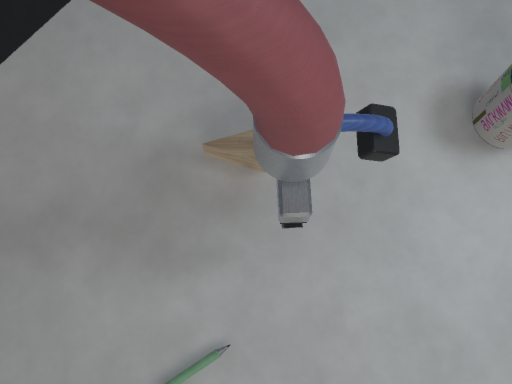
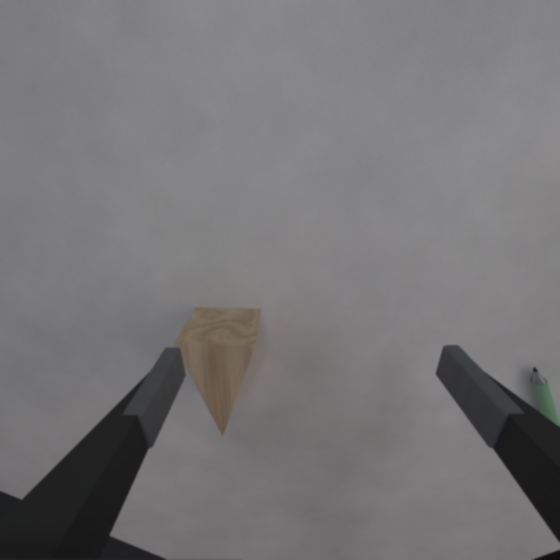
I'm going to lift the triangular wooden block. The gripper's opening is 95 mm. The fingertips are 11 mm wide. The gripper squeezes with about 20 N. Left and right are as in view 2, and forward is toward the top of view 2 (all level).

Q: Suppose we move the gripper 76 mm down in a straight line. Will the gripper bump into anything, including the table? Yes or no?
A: Yes
